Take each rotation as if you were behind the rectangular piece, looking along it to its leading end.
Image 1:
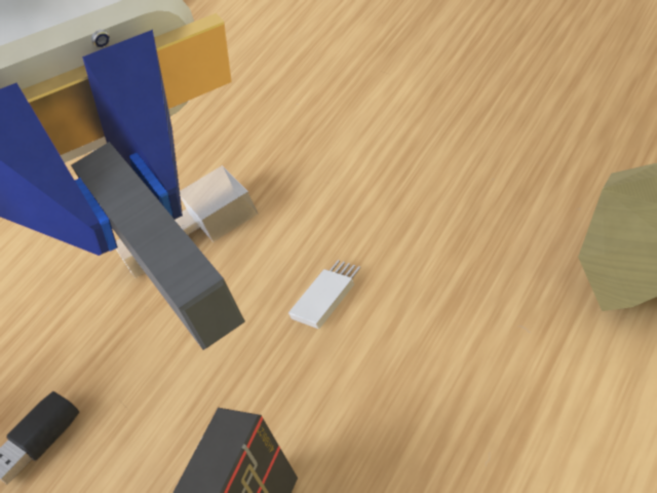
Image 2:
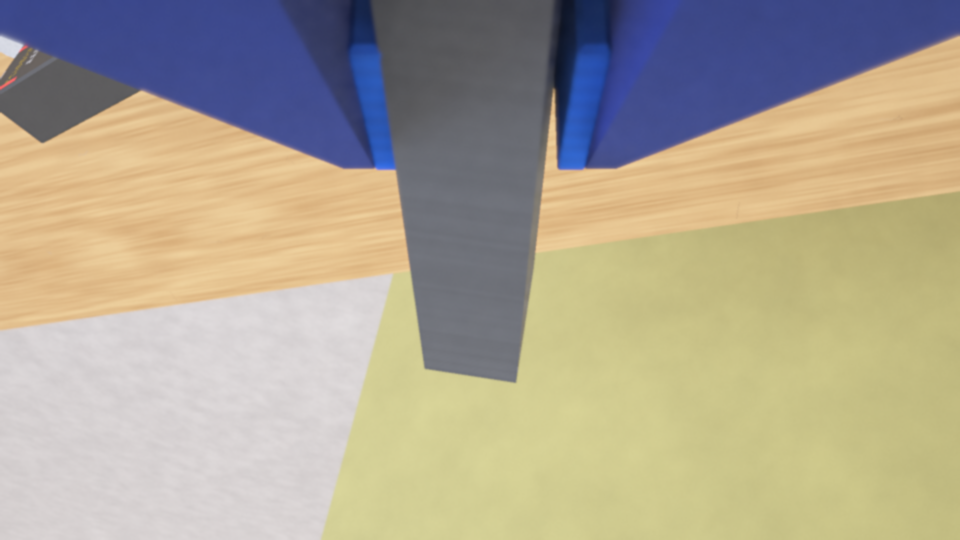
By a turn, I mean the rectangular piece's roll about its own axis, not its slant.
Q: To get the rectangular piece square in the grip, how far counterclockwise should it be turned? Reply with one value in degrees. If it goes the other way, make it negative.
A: 9
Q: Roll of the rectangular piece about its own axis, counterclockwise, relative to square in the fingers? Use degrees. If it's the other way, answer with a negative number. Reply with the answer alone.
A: -9
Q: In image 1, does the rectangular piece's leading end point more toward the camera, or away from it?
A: toward
